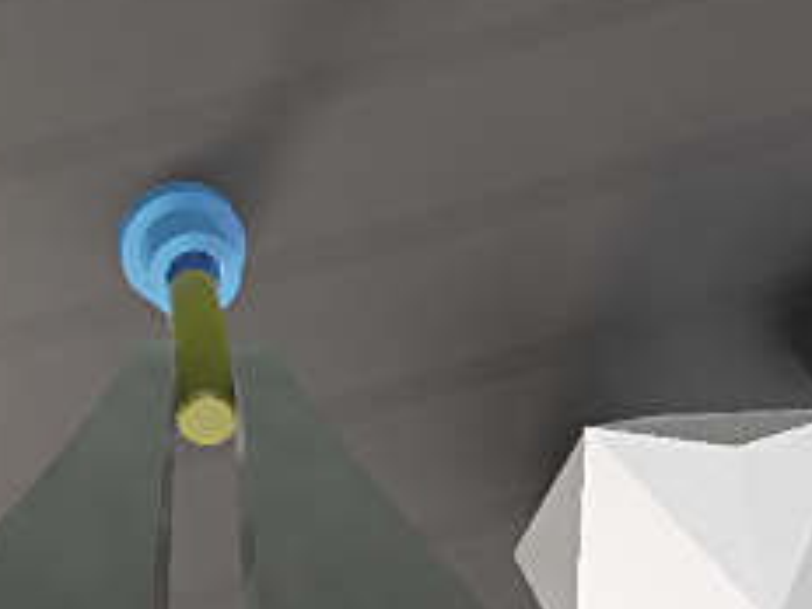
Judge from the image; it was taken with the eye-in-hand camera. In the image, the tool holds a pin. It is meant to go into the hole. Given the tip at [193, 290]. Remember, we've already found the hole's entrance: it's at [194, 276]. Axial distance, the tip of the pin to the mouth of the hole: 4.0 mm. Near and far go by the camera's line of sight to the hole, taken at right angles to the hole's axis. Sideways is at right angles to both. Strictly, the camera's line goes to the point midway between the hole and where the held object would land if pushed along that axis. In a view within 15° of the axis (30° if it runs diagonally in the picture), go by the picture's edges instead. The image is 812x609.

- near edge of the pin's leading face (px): [186, 272]
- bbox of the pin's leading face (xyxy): [172, 271, 213, 309]
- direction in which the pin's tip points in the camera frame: [-0.01, -0.26, 0.97]
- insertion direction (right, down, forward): [-0.13, -0.26, 0.96]
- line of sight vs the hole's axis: 25 degrees
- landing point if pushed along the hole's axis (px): [187, 275]
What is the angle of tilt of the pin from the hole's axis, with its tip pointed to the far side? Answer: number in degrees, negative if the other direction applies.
3
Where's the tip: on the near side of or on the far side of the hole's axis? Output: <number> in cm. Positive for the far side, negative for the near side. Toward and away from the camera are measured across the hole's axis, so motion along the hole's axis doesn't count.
-0.04
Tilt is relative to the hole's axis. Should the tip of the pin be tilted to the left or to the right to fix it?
The tip should be tilted to the left.
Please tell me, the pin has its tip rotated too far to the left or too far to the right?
Too far to the right.
